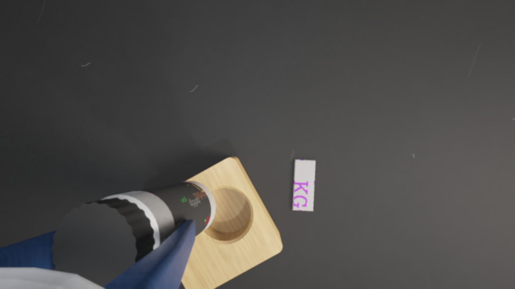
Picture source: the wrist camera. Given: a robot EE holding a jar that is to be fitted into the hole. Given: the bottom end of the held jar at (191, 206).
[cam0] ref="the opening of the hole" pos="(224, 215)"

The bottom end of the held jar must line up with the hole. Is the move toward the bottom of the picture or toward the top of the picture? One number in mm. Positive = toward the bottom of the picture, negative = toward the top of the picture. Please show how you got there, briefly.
Leading end at (191, 206), hole at (224, 215)
Gap along the axis ≈ 15.7 mm
Pushed straight in, it lands at (196, 201)
Its miss has a component of 13.2 px toward the top of the picture
Scale that way ≈ 1.33 px/mm
Offset = 13.2 / 1.33 = 9.9 mm
Answer: 9.9
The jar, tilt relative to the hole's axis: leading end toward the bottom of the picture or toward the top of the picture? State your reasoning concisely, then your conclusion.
Leading end at (191, 206)
50 mm back along its center line: (152, 223)
If it were straight, that would be at (167, 229)
The difference has a component of 5.5 px toward the top of the picture
At about 1.96 px/mm, that's 5.5 / 1.96 = 2.8 mm
Its back end leans asin(2.8 / 50) = 3° that way, so its leading end points toward the bottom of the picture
Answer: Down
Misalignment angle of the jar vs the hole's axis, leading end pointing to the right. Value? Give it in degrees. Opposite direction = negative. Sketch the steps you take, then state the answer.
Leading end at (191, 206)
50 mm back along its center line: (152, 223)
If it were straight, that would be at (167, 229)
The difference has a component of 14.8 px to the left
At about 1.97 px/mm, that's 14.8 / 1.97 = 7.5 mm
Its back end leans asin(7.5 / 50) = 9° that way, so its leading end points to the right
Answer: 9
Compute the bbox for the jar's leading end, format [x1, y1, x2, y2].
[169, 183, 213, 230]
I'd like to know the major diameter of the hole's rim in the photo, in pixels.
54 px
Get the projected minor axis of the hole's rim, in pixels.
53 px
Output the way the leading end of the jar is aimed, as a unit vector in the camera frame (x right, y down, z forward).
[0.15, 0.06, 0.99]
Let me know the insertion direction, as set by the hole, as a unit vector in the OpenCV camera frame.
[0.00, 0.00, 1.00]
